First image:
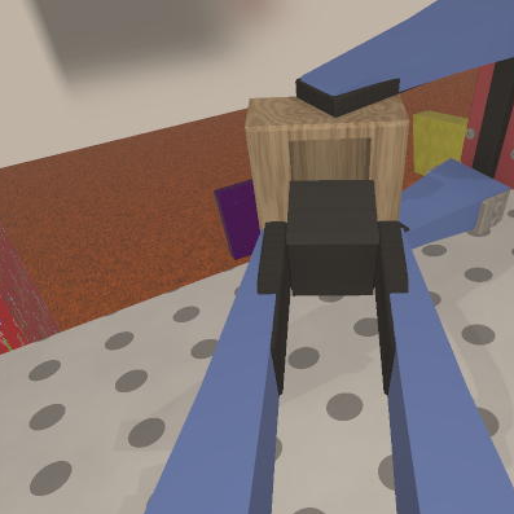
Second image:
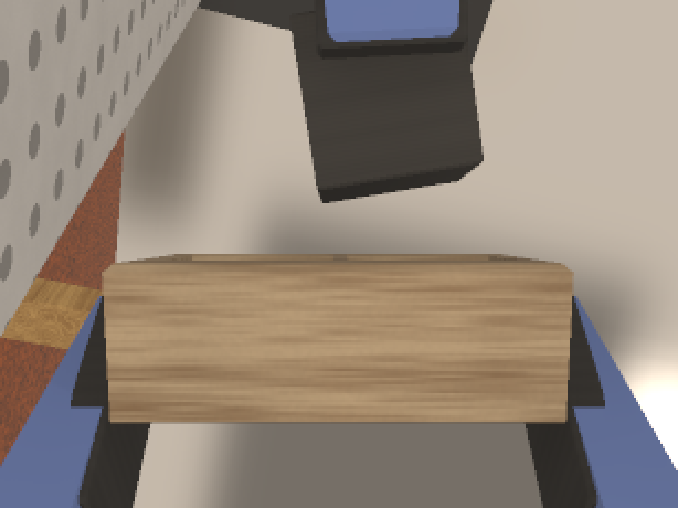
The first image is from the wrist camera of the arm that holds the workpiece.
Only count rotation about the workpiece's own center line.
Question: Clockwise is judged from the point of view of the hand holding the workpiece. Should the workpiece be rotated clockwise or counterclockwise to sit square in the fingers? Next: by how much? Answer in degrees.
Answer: 0 degrees
